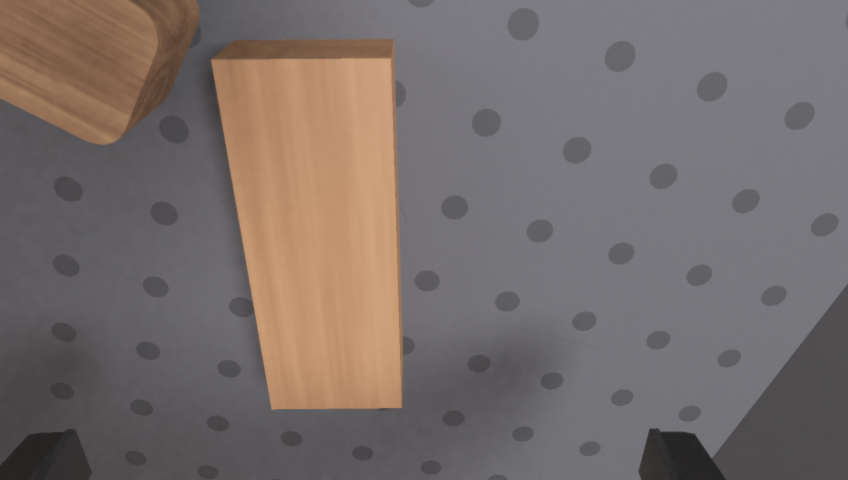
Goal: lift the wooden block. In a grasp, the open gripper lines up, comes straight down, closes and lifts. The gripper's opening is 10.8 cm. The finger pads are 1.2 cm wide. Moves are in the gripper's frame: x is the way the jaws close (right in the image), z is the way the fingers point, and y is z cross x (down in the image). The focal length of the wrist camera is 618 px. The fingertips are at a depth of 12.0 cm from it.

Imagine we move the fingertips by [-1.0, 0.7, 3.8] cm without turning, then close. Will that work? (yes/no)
yes
